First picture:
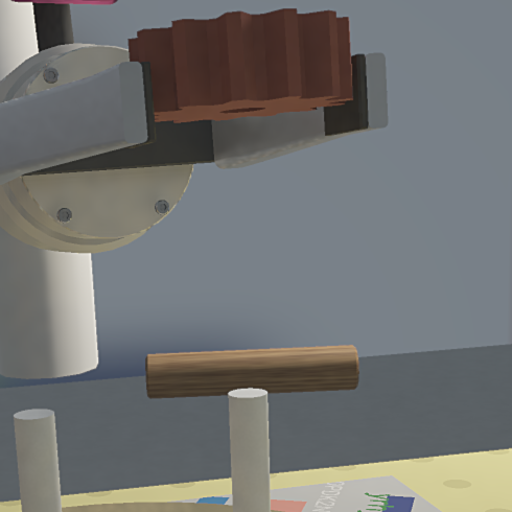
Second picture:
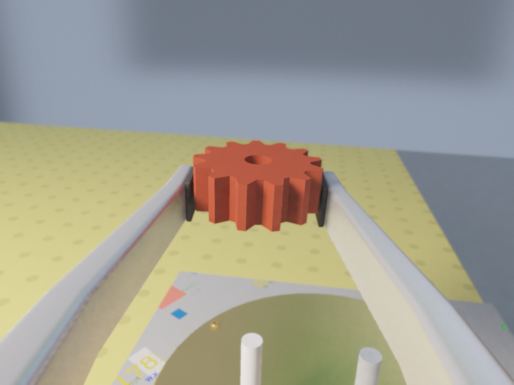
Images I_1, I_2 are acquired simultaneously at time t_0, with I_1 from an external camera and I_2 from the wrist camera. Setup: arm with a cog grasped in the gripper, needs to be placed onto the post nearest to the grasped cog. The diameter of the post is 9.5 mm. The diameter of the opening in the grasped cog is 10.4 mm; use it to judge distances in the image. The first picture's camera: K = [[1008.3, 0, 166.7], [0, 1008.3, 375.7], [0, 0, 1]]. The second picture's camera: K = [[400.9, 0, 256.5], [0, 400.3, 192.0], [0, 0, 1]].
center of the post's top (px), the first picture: (247, 393)
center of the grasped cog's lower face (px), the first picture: (242, 110)
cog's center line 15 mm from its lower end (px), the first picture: (238, 41)
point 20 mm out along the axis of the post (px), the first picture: (245, 311)
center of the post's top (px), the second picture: (252, 340)
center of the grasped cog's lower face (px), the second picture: (256, 200)
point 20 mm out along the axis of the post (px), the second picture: (253, 303)
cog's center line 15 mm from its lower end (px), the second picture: (257, 165)
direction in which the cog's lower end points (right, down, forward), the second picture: [-0.04, 0.91, 0.41]
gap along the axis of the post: 66.3 mm
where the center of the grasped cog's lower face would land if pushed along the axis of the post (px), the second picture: (252, 336)
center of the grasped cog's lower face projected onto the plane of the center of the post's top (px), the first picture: (251, 395)

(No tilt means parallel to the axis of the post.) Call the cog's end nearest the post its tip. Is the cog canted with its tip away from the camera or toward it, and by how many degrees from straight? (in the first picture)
Tip toward the camera, 3°

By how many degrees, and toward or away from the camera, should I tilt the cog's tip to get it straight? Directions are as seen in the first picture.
3 degrees, away from the camera.

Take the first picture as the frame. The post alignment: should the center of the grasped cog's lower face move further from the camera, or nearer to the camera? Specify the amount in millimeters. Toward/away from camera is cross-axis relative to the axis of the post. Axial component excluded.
further, 2.4 mm

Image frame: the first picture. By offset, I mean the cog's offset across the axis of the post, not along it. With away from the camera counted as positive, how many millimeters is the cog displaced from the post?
-2.4 mm

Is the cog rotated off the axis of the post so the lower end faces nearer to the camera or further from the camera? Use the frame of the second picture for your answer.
further

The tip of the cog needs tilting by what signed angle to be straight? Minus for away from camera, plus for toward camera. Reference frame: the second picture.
+3°
